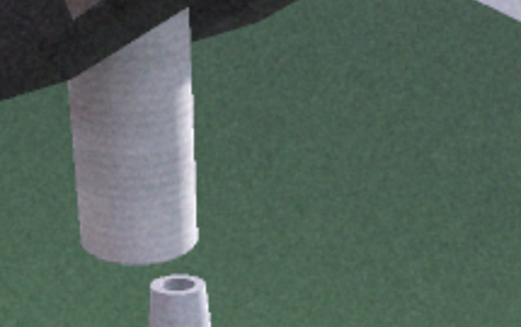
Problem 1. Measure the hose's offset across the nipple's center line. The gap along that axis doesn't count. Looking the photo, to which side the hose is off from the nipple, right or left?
Left
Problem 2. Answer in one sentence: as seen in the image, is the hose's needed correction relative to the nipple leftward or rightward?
Its needed correction is rightward.
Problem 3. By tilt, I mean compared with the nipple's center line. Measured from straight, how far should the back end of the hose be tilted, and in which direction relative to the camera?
5°, away from the camera
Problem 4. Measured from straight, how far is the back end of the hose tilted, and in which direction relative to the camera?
5°, toward the camera
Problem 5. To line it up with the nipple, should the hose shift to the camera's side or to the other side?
the camera's side
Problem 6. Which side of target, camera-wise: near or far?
Far.
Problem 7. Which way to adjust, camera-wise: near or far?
Near.
